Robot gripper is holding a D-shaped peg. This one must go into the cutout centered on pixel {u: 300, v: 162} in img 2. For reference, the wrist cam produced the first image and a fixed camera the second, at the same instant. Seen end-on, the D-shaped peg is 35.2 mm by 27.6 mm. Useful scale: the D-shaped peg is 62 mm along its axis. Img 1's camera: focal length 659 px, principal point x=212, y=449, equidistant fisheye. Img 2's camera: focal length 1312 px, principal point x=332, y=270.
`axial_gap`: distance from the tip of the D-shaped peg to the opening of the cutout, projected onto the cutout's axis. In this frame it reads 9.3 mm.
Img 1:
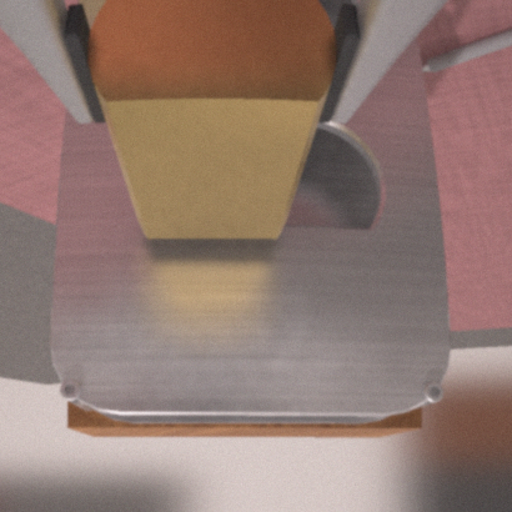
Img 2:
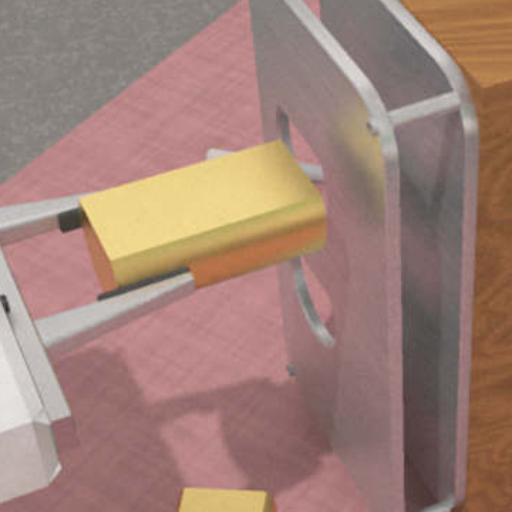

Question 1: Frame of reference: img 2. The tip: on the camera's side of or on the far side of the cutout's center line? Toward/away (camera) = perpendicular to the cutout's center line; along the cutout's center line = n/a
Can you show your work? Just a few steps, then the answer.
Img 2: tip at x=301, y=193, cutout at x=300, y=162
Img 1: tip at x=212, y=197, cutout at x=307, y=182
Let g be the gap along the axis, d the offset away from img 2's camera, and s the offset downward in img 2
s ≈ 8.8 mm
In img 2 it looks 2.5 mm out along the axis: 0.96 g + 0.27 d = 2.5
In img 1 it looks -10.3 mm out along the axis: 0.45 g + 0.78 d + 0.43 s = -10.3
Solving: g = 9.2 mm, d = -23.3 mm
Answer: camera's side
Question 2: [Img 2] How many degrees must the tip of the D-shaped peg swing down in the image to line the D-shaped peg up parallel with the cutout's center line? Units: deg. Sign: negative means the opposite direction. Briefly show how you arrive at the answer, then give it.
Tip at x=301, y=193
50 mm back along its center line: x=139, y=243
If it were straight, that would be at x=139, y=246
The difference has a component of 3.3 px up in the image
At about 3.56 px/mm, that's 3.3 / 3.56 = 0.9 mm
Its rear end leans asin(0.9 / 50) = 1° that way, so its tip points down in the image
Answer: -1
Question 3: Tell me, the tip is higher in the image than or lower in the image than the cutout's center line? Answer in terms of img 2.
lower
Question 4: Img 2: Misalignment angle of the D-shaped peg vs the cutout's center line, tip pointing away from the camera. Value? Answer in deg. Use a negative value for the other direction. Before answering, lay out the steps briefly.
If it were straight, the D-shaped peg would be seen about 75° from end-on
It's seen about 73° from end-on
Its rear end leans 75 - 73 = 2° towards the camera, so its tip points away from the camera
Answer: 2
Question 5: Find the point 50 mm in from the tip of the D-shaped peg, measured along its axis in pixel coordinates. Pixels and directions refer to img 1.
x=212, y=82
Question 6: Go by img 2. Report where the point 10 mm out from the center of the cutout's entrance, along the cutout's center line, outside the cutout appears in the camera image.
x=271, y=172
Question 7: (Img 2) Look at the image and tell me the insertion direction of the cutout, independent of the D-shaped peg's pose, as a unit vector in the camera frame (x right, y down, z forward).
[0.91, -0.32, 0.27]
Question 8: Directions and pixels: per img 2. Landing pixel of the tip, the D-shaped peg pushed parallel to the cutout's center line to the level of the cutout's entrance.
x=330, y=183
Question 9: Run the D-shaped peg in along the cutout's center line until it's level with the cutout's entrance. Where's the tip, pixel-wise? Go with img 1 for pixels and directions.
x=211, y=212
